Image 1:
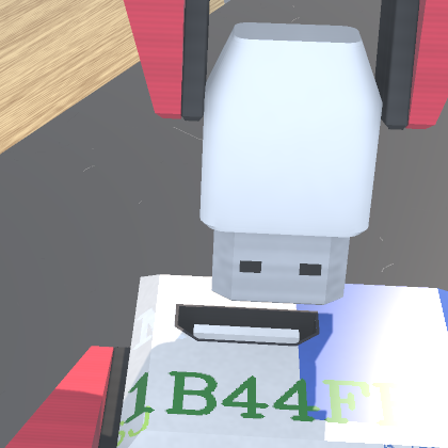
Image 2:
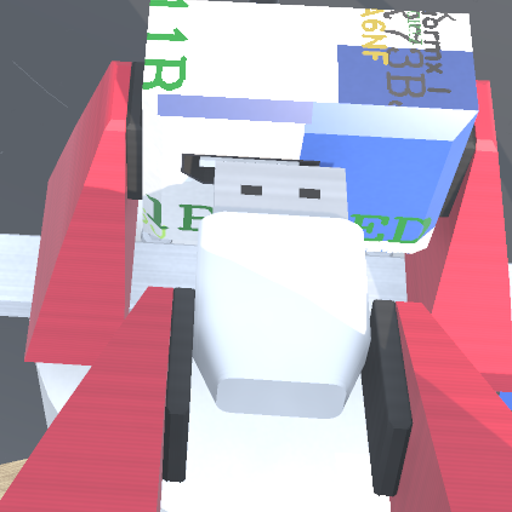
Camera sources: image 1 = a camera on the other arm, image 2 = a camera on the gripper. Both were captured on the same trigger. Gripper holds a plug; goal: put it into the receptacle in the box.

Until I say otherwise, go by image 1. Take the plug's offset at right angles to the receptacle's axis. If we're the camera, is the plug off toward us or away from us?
away from us

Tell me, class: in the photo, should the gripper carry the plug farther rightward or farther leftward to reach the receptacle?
It should carry it farther leftward.

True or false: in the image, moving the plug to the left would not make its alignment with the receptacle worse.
True

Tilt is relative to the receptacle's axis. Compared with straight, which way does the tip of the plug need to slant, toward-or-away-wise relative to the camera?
Away from the camera

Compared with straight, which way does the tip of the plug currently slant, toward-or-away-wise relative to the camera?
Toward the camera

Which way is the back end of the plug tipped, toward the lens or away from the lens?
Away from the lens
